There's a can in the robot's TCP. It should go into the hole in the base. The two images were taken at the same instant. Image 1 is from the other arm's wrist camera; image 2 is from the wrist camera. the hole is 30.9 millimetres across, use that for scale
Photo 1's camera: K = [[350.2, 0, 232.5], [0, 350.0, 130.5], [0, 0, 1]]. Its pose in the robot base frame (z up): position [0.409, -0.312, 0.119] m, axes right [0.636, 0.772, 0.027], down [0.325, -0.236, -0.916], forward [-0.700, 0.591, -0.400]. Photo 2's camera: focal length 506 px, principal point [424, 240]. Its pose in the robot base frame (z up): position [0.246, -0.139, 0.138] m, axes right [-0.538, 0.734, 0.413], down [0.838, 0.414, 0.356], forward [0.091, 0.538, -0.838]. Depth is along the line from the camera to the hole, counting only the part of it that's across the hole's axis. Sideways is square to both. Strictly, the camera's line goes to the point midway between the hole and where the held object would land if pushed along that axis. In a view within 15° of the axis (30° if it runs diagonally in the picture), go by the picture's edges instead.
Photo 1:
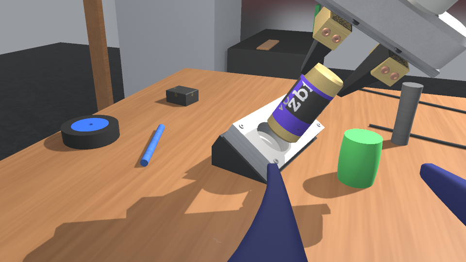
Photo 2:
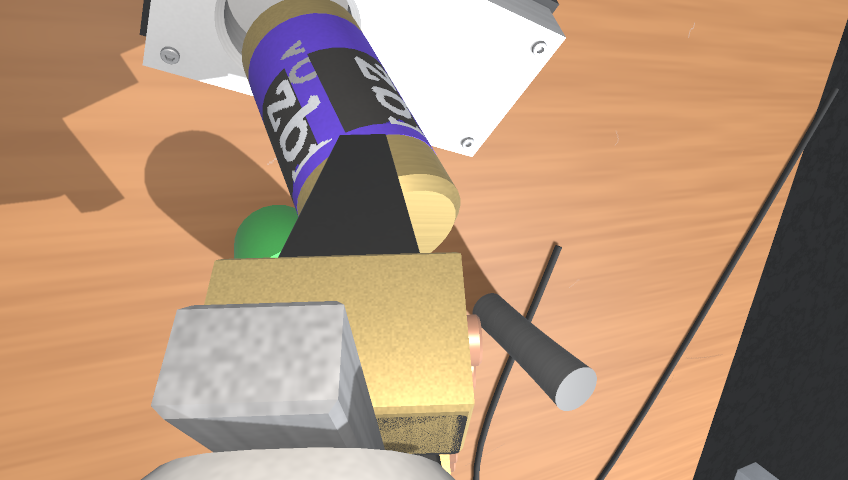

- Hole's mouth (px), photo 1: [274, 134]
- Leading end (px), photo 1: [280, 131]
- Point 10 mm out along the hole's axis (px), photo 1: [281, 127]
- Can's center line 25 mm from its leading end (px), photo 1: [299, 108]
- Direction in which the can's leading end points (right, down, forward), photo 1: [-0.54, 0.74, 0.41]
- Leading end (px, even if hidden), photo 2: [302, 50]
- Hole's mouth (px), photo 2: [290, 30]
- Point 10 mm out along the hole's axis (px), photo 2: [292, 54]
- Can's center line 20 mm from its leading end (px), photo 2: [327, 101]
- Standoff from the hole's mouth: 4.1 mm
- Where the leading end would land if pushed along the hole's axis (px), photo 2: [301, 40]
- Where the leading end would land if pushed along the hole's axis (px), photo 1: [278, 135]

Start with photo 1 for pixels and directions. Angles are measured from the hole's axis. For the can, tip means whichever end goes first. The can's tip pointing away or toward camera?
toward

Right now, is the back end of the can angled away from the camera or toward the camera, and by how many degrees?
Away from the camera, 13 degrees

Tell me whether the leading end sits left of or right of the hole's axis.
Right

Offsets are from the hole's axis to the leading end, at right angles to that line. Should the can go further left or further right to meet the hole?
left
